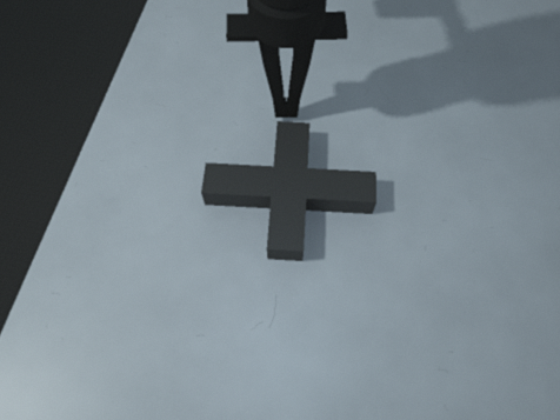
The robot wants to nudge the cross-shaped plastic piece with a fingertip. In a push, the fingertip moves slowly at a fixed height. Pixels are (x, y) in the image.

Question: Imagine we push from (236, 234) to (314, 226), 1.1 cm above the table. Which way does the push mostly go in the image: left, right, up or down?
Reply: right

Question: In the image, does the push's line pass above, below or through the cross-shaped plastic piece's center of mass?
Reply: Below it

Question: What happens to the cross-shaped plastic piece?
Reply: It slides, and turns counterclockwise by about 35° (seen from above).
